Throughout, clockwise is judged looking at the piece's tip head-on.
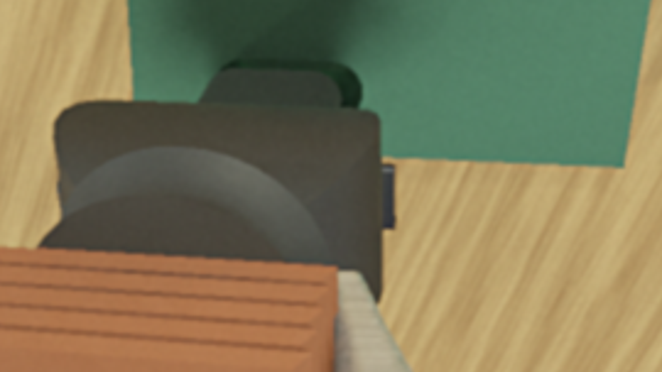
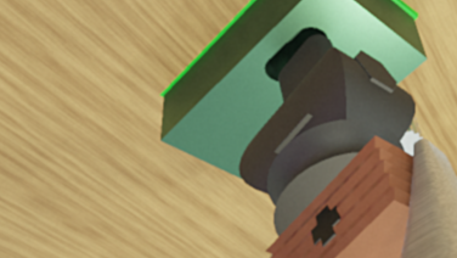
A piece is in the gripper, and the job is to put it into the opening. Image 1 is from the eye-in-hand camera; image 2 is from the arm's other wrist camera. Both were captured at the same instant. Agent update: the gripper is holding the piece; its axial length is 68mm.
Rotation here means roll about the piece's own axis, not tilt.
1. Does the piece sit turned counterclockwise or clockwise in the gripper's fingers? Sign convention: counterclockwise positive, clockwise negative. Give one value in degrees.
-3.4
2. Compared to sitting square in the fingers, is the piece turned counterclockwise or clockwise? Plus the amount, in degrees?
Clockwise, 3.4°
